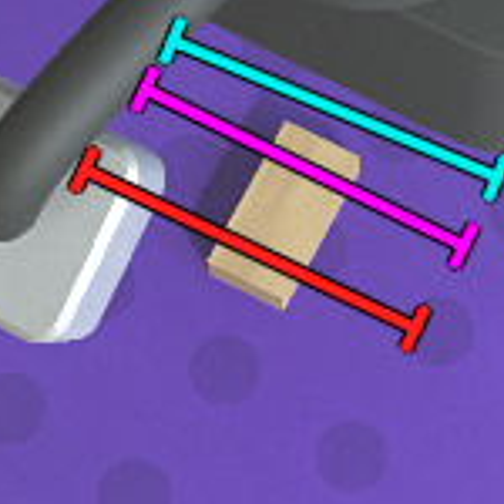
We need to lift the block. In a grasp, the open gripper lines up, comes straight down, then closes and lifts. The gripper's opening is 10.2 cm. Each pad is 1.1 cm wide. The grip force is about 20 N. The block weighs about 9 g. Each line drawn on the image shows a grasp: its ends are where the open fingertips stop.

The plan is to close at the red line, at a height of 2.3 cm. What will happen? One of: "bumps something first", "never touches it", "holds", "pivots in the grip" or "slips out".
never touches it
